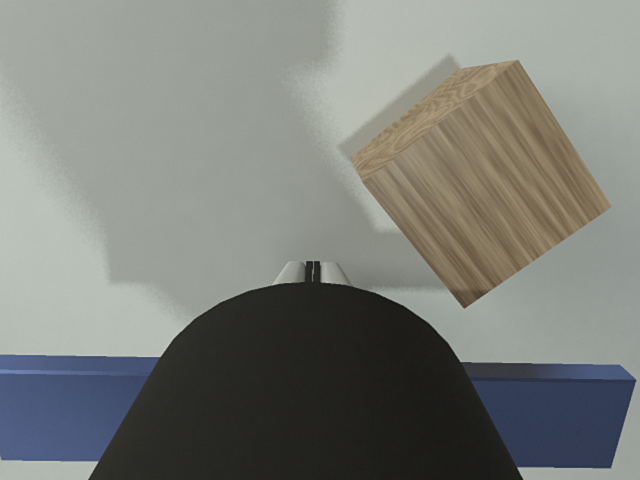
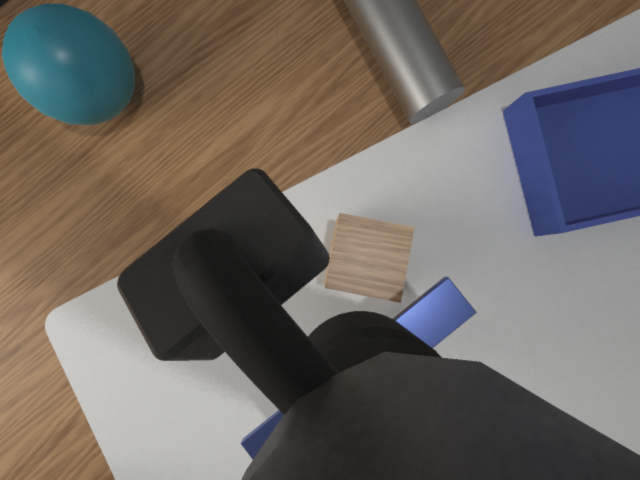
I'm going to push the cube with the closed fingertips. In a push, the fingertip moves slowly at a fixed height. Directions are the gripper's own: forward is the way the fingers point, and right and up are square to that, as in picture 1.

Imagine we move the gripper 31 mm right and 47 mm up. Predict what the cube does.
It slides, and turns clockwise by about 35° (seen from above).
